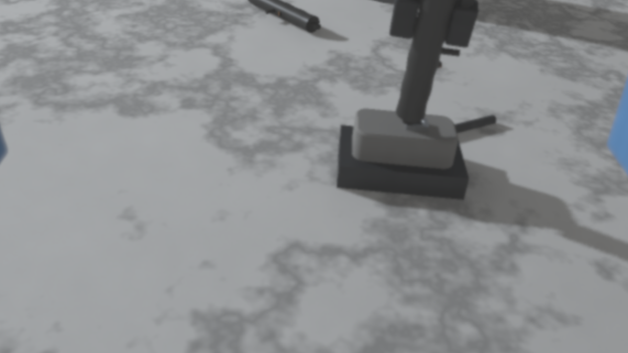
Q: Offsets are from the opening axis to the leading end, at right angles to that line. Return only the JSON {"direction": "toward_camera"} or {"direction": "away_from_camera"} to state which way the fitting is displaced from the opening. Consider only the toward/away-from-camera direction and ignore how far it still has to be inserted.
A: {"direction": "toward_camera"}

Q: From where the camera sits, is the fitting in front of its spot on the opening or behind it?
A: in front

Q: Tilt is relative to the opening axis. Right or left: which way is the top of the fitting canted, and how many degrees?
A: Right, 3 degrees

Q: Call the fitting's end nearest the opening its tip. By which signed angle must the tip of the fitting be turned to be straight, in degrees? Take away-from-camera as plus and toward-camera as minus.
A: -14°

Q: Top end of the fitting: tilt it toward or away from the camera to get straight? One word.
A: away

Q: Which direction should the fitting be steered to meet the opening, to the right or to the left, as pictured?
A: It should be steered to the right.

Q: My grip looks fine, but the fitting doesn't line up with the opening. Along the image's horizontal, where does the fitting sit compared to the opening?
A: To the left of it.

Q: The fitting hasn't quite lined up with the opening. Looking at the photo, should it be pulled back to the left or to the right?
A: It should be pulled back to the right.
